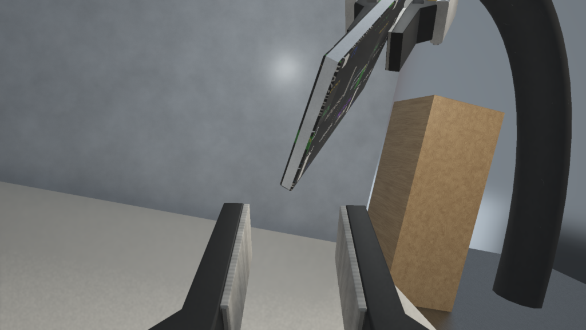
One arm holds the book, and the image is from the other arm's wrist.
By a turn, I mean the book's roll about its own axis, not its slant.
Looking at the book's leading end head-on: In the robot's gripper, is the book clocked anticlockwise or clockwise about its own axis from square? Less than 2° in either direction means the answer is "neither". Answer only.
clockwise
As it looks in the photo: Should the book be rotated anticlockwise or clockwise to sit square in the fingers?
anticlockwise
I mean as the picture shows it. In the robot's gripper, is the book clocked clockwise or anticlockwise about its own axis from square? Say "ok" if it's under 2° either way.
clockwise
